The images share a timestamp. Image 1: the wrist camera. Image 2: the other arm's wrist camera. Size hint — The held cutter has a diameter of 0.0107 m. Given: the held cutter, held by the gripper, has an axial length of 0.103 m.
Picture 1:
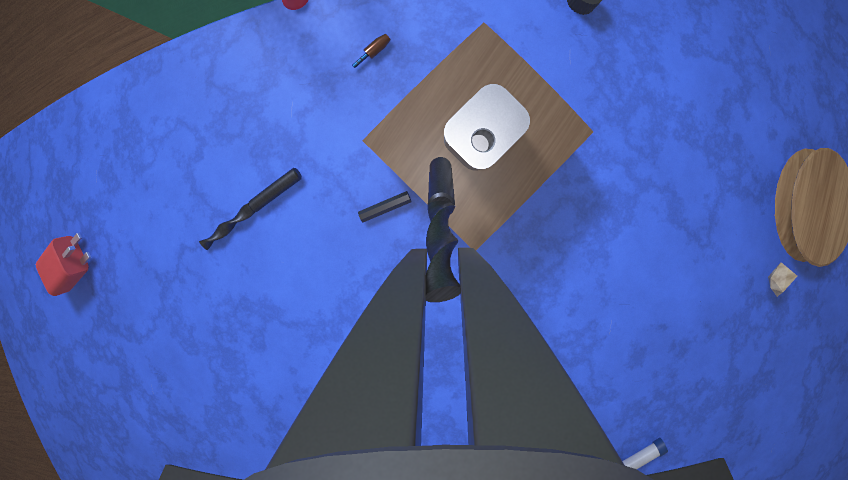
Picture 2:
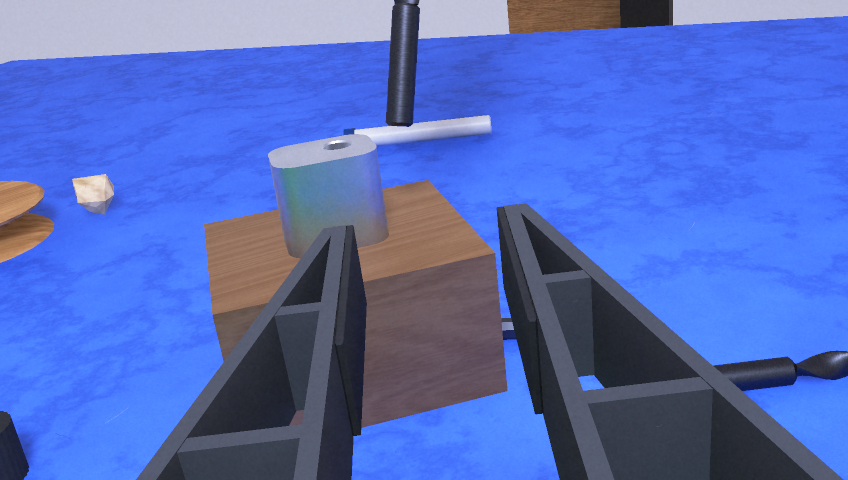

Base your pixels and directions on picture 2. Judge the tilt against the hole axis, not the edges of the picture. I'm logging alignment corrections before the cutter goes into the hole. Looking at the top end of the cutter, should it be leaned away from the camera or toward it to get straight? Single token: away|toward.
toward
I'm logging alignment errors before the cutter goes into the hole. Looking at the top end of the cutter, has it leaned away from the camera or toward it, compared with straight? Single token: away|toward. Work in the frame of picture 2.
away
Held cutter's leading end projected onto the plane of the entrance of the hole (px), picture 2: (400, 137)
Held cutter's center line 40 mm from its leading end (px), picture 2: (405, 21)
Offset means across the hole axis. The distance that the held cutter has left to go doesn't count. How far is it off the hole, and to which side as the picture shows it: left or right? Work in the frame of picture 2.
25.1 mm to the right
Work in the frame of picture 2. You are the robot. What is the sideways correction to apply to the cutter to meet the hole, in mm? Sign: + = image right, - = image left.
-25.1 mm
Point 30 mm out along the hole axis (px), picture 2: (324, 69)
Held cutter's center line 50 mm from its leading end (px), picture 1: (441, 210)
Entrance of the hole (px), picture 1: (483, 140)
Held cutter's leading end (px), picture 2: (399, 125)
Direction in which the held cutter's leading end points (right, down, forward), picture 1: [0.03, -0.49, 0.87]
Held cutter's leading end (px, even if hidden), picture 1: (440, 166)
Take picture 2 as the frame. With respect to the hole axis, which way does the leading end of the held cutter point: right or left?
Left
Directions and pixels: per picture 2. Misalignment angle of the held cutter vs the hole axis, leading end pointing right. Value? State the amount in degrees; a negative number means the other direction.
-12
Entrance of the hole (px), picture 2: (337, 144)
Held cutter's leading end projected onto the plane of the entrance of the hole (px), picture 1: (440, 166)
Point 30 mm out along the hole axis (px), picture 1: (490, 134)
